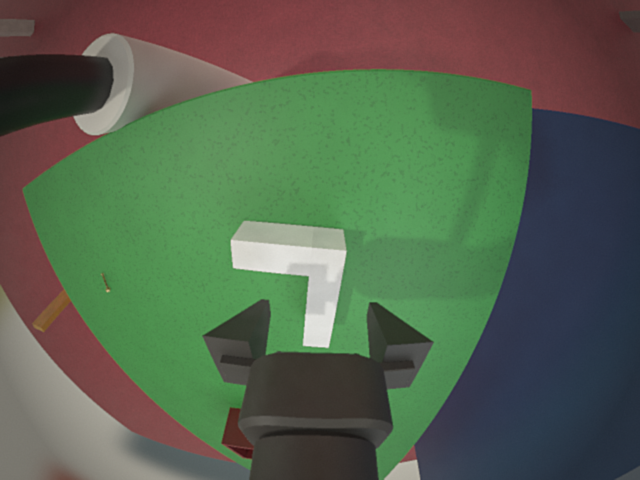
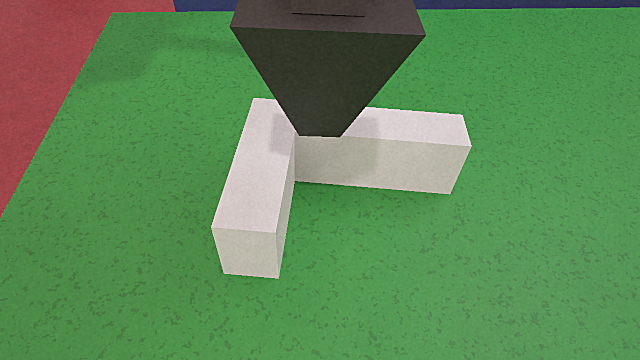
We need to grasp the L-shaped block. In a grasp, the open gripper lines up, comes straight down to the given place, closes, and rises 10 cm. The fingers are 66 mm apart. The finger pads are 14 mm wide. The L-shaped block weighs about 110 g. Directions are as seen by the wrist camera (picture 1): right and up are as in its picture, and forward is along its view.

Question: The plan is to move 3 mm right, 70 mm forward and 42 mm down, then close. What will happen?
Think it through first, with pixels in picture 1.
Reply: Open fingertips: [288, 328] and [355, 330]
Their height above the table: 14 mm
Way in: clear.
The fingers overlap it by 19 mm from their tips.
Width at the pads: 23 mm
Once gripped, the pads press on it head-on.
Weight: about 110 g
Center of mass: [306, 278], 65 mm horizontally from the middle of where it's gripped
The pads can hold that.
Answer: It's held firmly, and lifts cleanly.

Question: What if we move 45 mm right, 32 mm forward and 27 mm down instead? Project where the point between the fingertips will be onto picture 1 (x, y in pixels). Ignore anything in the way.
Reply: [373, 328]

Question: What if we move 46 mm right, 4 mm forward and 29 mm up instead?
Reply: [385, 265]
